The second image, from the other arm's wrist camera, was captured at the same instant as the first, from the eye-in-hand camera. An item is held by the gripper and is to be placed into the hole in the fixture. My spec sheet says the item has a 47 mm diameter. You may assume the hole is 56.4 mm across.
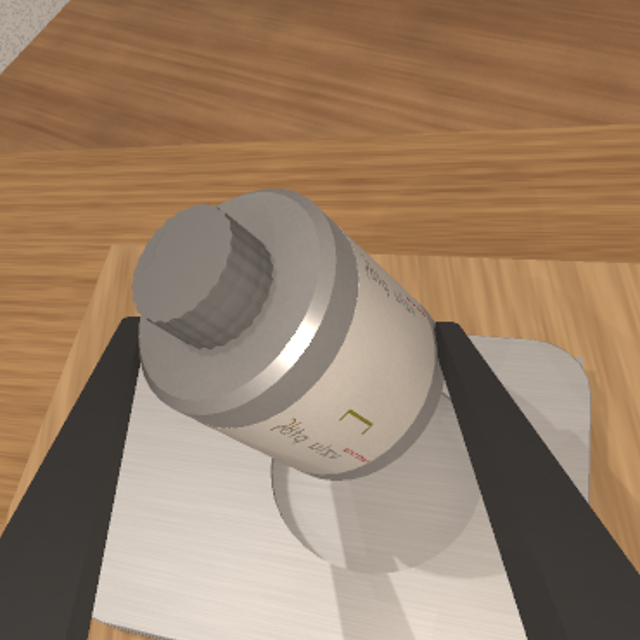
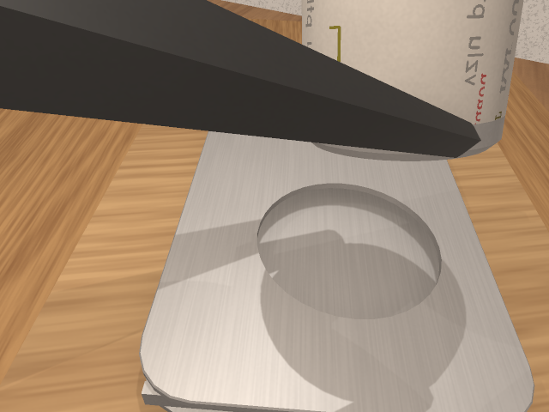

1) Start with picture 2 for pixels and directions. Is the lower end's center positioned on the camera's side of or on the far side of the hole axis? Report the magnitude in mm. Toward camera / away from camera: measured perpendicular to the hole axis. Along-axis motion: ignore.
2 mm to the far side

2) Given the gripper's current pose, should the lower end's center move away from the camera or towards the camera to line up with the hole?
towards

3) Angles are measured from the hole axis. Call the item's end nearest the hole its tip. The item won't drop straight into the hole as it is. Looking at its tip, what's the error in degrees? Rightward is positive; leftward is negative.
+11°

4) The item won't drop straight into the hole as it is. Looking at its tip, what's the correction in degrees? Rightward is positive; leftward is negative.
-11°

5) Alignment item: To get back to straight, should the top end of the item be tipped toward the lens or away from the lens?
The top end should be tipped 19° toward the lens.

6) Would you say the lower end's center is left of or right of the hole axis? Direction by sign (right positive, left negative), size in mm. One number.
6

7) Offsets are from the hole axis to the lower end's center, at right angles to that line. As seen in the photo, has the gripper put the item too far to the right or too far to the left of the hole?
It has put it too far to the right.
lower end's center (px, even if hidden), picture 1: [352, 382]
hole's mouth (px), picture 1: [372, 464]
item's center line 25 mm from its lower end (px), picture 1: [292, 340]
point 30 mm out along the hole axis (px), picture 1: [356, 420]
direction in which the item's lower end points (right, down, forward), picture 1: [0.61, 0.42, 0.68]
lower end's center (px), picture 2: [396, 138]
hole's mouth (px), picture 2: [348, 240]
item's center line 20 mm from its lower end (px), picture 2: [402, 54]
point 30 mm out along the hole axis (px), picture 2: [366, 162]
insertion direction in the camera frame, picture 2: [-0.05, 0.74, 0.67]
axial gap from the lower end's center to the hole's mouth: 37 mm
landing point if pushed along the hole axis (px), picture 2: [368, 240]
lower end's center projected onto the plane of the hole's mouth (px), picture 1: [373, 442]
